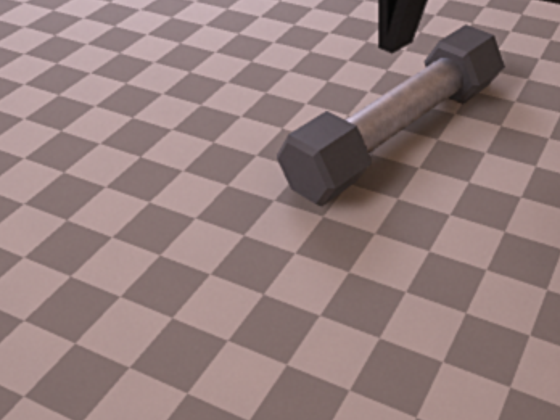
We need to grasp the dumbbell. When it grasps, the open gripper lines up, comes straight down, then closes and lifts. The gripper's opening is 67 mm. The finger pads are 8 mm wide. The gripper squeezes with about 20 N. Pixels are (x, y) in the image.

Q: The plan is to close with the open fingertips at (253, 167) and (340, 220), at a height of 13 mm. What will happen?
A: The fingers miss it, and close on air.
